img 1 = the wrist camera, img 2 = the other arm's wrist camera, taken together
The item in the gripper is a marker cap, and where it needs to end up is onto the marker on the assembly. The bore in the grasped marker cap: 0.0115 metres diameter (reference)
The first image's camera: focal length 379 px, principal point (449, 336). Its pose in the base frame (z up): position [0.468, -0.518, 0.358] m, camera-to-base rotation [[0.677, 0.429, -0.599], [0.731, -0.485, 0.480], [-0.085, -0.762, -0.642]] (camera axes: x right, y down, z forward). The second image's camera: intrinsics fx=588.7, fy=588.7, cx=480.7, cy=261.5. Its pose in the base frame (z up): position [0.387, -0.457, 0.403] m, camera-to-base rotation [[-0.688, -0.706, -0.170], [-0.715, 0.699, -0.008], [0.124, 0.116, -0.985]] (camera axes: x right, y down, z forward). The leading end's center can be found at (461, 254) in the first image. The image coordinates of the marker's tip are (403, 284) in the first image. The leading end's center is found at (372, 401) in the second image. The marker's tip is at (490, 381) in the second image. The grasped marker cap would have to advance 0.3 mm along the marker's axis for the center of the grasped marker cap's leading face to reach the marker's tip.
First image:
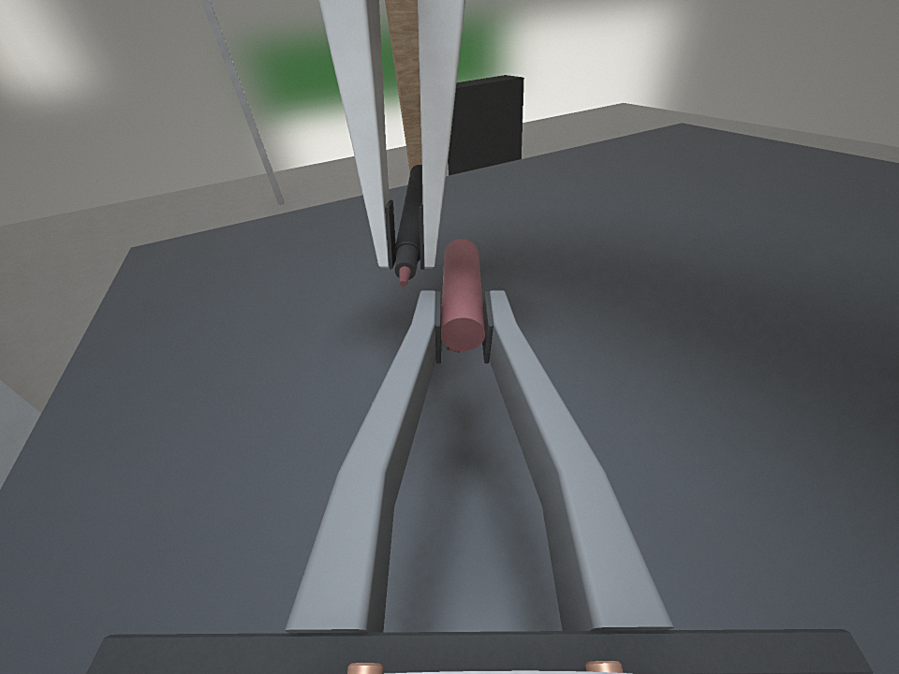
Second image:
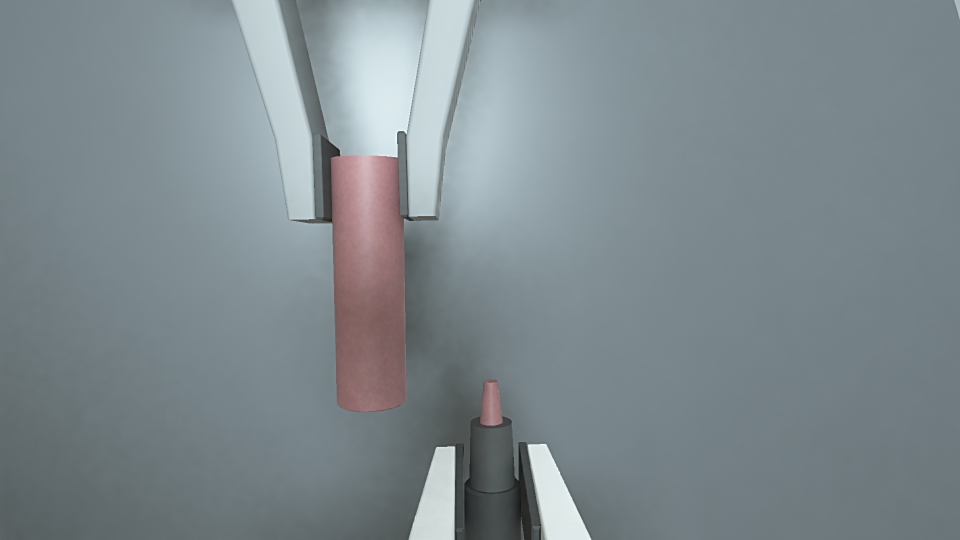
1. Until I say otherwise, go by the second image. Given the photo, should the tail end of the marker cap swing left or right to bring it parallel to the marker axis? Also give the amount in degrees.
1 degree left
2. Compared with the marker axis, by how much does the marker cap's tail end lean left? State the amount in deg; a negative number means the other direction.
-1
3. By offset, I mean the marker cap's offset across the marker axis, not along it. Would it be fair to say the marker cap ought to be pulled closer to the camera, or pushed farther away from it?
pushed
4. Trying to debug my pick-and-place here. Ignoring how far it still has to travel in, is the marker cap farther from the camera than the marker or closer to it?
Closer
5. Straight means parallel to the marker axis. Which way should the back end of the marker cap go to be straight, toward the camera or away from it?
Away from the camera, by 2°.
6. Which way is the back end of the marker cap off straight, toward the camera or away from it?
Toward the camera, by 2°.
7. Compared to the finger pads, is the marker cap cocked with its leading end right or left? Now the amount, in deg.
1 degree left
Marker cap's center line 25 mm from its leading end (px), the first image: (461, 288)
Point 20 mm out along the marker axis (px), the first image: (398, 312)
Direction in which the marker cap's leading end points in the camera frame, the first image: [0.02, -0.68, 0.74]
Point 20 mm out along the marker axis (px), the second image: (489, 297)
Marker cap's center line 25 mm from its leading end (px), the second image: (369, 283)
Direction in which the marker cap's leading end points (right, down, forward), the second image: [0.01, 1.00, 0.08]
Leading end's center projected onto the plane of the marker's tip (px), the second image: (372, 403)
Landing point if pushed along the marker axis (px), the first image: (461, 253)
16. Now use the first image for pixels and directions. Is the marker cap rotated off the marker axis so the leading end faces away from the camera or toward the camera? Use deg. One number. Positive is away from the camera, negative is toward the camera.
1
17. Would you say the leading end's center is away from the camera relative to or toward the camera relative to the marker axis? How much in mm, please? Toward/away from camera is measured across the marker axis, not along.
18 mm toward
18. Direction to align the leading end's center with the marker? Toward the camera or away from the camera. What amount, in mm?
18 mm away
